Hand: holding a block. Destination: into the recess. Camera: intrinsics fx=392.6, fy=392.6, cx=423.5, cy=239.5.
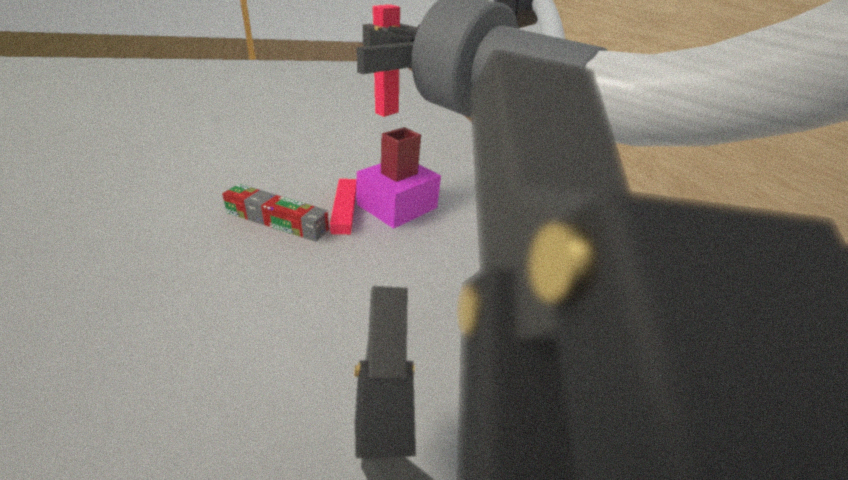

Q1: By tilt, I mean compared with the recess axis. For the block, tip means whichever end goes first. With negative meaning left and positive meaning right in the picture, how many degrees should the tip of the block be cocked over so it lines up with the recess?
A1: -2°
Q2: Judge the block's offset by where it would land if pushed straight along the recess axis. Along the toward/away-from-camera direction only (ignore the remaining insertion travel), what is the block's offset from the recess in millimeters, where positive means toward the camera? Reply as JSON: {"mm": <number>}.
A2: {"mm": -12.2}
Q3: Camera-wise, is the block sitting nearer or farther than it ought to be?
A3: farther
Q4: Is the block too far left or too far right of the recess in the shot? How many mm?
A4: Left, 12.4 mm
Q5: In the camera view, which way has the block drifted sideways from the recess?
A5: To the left
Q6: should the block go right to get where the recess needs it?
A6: yes
